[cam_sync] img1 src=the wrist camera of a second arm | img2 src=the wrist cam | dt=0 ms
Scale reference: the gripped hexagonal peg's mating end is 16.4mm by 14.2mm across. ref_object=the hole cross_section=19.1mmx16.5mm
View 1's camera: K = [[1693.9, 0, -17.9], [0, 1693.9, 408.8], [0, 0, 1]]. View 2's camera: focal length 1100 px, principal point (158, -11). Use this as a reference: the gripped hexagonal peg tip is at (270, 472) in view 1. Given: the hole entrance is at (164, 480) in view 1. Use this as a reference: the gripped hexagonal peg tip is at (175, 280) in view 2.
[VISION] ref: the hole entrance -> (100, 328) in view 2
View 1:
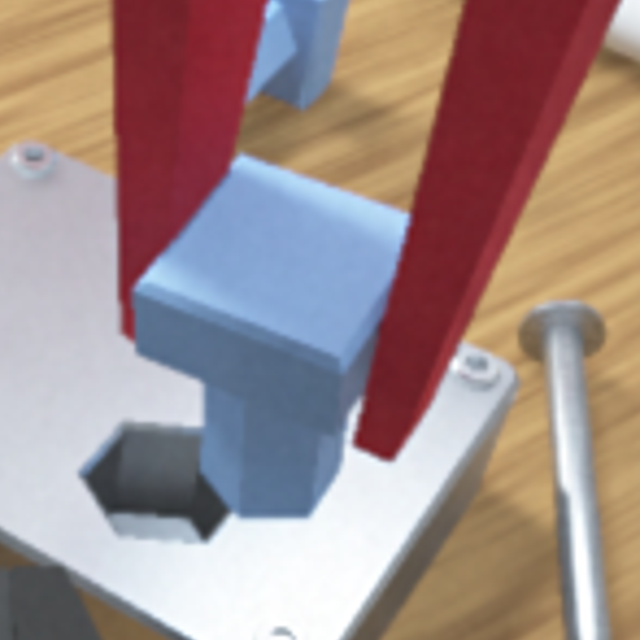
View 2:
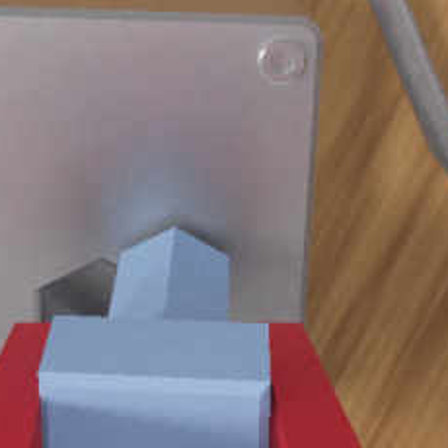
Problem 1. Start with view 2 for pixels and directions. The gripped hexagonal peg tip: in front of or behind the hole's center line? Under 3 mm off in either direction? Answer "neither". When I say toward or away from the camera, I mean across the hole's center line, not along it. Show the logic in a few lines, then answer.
View 2: tip at (175, 280), hole at (100, 328)
View 1: tip at (270, 472), hole at (164, 480)
Let g be the gap along the axis, d the offset away from view 2's camera, and s the offset to the right in view 2
s ≈ 9.8 mm
In view 2 it looks -7.0 mm out along the axis: 0.49 g + 0.87 d - 0.06 s = -7.0
In view 1 it looks 3.2 mm out along the axis: 0.65 g - 0.7 d - 0.31 s = 3.2
Solving: g = 1.0 mm, d = -8.0 mm
So: in front

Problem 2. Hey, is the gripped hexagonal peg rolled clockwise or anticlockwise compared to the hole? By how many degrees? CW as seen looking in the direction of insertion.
2° anticlockwise

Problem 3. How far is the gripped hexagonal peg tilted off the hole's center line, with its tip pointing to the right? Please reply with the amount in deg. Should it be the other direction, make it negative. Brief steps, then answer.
Tip at (175, 280)
30 mm back along its center line: (158, 434)
If it were straight, that would be at (179, 411)
The difference has a component of 20.0 px to the left
At about 9.38 px/mm, that's 20.0 / 9.38 = 2.1 mm
Its tail end leans asin(2.1 / 30) = 4° that way, so its tip points to the right
So: 4

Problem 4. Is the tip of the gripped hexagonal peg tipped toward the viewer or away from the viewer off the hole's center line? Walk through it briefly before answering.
Tip at (175, 280)
30 mm back along its center line: (158, 434)
If it were straight, that would be at (179, 411)
The difference has a component of 24.4 px away from the viewer
At about 8.42 px/mm, that's 24.4 / 8.42 = 2.9 mm
Its tail end leans asin(2.9 / 30) = 6° that way, so its tip points toward the viewer
So: toward

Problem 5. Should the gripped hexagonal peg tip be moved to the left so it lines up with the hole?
yes

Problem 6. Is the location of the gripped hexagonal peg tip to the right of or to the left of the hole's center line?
right

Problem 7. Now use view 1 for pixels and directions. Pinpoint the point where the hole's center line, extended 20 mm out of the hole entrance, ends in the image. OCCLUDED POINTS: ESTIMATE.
(185, 364)

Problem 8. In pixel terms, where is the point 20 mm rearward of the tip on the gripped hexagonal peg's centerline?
(280, 360)

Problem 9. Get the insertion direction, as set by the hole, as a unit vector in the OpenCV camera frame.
[-0.03, 0.67, 0.74]

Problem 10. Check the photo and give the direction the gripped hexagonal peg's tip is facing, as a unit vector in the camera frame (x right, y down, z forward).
[0.08, 0.64, 0.76]

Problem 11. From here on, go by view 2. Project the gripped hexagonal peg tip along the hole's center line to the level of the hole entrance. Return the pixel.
(174, 276)

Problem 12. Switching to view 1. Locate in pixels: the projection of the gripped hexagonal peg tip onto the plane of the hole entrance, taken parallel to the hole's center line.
(269, 478)

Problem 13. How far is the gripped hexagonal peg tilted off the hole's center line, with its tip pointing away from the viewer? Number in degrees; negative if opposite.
4

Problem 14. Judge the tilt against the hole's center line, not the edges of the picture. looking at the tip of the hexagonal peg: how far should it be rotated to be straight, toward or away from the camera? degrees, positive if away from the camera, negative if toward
-4°
